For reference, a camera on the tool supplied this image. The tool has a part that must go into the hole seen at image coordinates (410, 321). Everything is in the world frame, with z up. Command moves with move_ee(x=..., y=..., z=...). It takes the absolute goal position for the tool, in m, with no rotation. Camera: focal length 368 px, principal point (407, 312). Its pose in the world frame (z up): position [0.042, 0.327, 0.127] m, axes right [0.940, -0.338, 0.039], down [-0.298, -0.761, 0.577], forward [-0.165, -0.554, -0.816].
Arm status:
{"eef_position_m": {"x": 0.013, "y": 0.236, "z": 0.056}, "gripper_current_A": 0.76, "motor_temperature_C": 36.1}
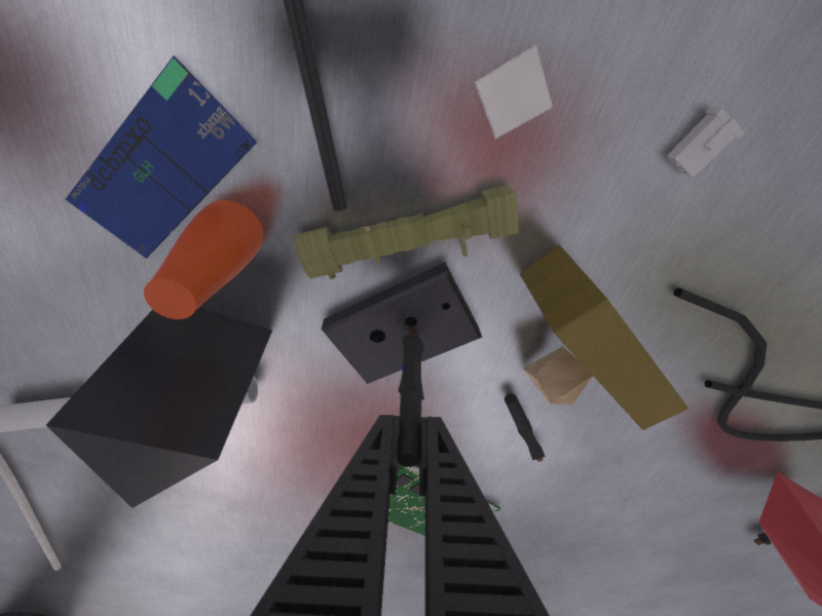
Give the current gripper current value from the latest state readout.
0.76 A
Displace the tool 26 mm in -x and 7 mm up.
move_ee(x=-0.013, y=0.236, z=0.063)
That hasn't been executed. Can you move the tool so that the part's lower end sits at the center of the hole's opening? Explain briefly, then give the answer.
Now at {"x": 0.013, "y": 0.236, "z": 0.056}
Move by {"x": 0.001, "y": 0.006, "z": 0.000}
x: 0.013 + 0.001 = 0.014
y: 0.236 + 0.006 = 0.242
z: 0.056 + 0.000 = 0.056
Answer: move_ee(x=0.014, y=0.242, z=0.056)
